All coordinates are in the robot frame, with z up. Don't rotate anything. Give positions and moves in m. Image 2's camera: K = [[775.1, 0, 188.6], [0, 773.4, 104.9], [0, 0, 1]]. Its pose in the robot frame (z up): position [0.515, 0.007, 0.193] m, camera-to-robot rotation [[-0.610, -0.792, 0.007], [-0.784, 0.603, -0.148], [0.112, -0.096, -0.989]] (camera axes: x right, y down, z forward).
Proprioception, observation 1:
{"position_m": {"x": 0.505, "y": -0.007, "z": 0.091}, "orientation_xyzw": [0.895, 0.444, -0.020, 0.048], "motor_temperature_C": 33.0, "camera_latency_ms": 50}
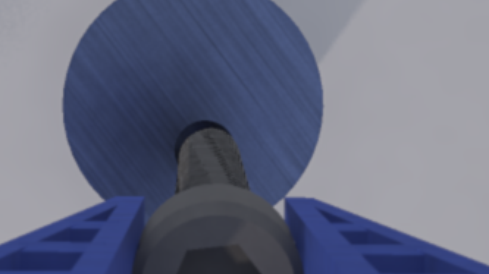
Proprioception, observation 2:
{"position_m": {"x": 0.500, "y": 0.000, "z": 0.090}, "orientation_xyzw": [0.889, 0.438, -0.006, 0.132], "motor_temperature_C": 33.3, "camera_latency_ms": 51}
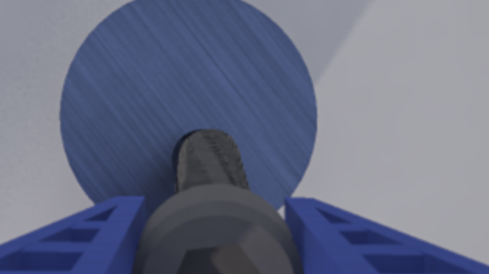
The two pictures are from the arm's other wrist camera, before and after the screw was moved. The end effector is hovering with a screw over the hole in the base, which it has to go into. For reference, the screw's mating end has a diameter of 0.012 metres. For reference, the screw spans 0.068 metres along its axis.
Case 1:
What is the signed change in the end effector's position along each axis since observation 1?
{"x": -0.005, "y": 0.007, "z": -0.001}
